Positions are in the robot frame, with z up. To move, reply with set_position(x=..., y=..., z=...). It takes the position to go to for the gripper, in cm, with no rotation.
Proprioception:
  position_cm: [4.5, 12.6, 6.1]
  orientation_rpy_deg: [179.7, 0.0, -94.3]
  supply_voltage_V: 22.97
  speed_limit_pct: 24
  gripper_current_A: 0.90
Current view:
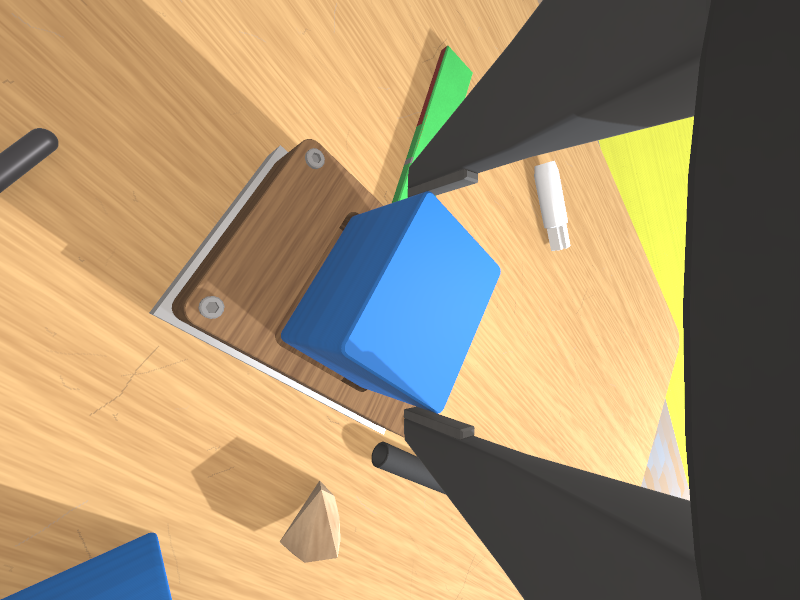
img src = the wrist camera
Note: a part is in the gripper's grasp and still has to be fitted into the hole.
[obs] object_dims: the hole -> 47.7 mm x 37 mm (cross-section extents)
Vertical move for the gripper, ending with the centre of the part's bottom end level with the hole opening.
set_position(x=4.5, y=12.6, z=6.1)
